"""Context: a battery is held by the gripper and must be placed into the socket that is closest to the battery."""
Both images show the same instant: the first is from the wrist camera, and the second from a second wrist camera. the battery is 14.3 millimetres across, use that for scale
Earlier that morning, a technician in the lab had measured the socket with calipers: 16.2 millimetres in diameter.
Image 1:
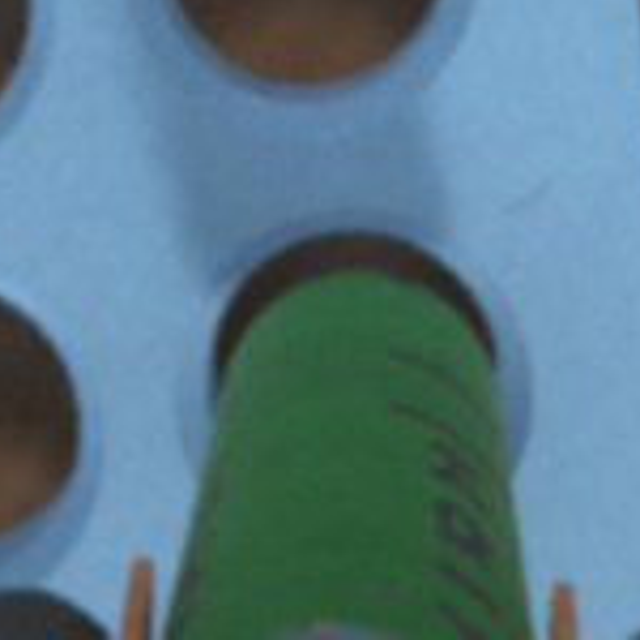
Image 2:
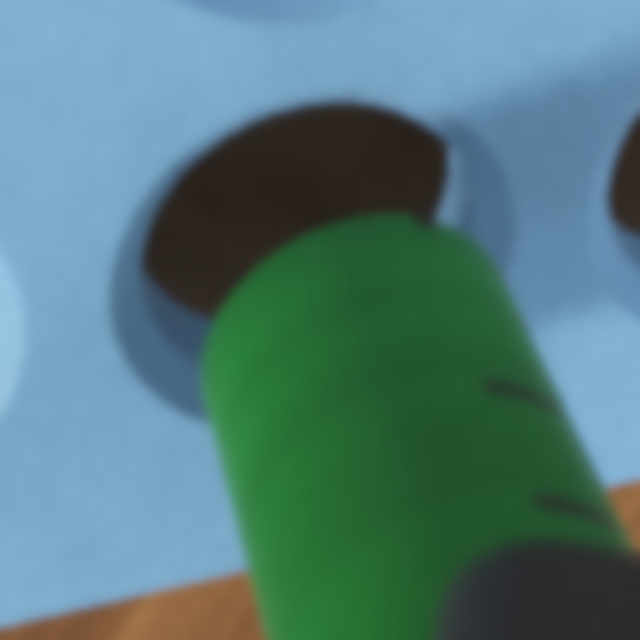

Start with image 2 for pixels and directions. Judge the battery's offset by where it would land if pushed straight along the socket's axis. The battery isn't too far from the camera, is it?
Yes, it is.
